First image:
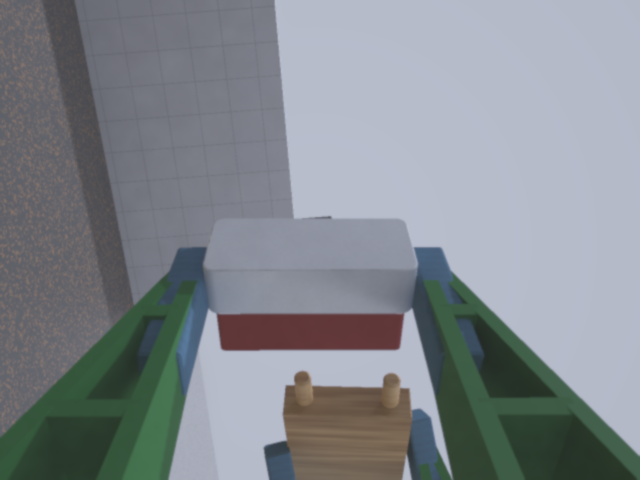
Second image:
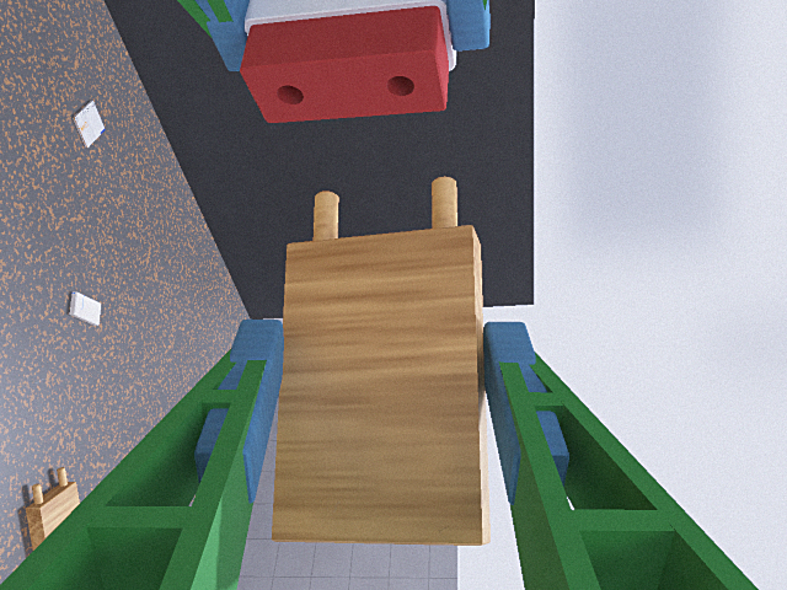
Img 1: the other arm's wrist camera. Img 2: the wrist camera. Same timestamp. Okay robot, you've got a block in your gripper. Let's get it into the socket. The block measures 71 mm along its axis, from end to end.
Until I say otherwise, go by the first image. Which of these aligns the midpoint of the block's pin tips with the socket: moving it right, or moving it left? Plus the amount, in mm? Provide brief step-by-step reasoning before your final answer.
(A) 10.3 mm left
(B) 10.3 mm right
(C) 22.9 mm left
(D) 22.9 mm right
Tip at (347, 378), socket at (310, 325)
Gap along the axis ≈ 24.3 mm
Pushed straight in, it lands at (350, 314)
Its miss has a component of 39.5 px right
Scale that way ≈ 3.82 px/mm
Offset = 39.5 / 3.82 = 10.3 mm
So: A

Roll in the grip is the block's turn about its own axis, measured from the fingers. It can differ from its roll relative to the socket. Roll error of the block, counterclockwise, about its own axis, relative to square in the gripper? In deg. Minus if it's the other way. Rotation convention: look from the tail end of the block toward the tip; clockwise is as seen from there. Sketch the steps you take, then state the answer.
Across its tip, its midline runs from (294, 376) to (400, 379)
Square in the fingers, that would run from (294, 389) to (397, 366)
So it's rolled about 16° counterclockwise
So: 16

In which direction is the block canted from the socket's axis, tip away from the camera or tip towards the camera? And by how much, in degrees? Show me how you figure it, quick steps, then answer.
Tip at (347, 378)
50 mm back along its center line: (347, 456)
If it were straight, that would be at (341, 479)
The difference has a component of 22.2 px away from the camera
At about 2.59 px/mm, that's 22.2 / 2.59 = 8.6 mm
Its tail end leans asin(8.6 / 50) = 10° that way, so its tip points towards the camera
So: 10° towards

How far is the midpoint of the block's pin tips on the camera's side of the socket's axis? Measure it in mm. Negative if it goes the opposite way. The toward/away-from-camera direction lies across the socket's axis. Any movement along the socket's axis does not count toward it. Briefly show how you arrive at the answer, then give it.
The first image: tip at (347, 378), socket at (310, 325)
The second image: tip at (384, 188), socket at (344, 90)
Let g be the gap along the axis, d the offset away from the first image's camera, and s the offset to the right in the first image
s ≈ 10.3 mm
In the first image it looks 15.0 mm out along the axis: 0.73 g - 0.68 d + 0.03 s = 15.0
In the second image it looks 18.1 mm out along the axis: 0.74 g + 0.62 d - 0.27 s = 18.1
Solving: g = 24.4 mm, d = 4.6 mm
So: -4.6

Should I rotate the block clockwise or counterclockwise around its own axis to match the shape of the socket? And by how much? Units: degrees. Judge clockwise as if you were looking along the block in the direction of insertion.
4° clockwise

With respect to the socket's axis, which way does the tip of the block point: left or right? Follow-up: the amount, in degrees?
2° left

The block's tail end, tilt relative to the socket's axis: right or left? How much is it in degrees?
2° right
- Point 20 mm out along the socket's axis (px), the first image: (310, 379)
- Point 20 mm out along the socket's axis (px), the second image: (333, 162)
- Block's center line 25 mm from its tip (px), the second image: (383, 300)
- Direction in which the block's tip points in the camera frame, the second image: [0.01, -0.96, 0.29]
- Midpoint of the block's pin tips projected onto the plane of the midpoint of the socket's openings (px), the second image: (393, 100)

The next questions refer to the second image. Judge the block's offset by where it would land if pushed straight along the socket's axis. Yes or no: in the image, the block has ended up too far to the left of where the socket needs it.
No

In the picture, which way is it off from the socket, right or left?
right
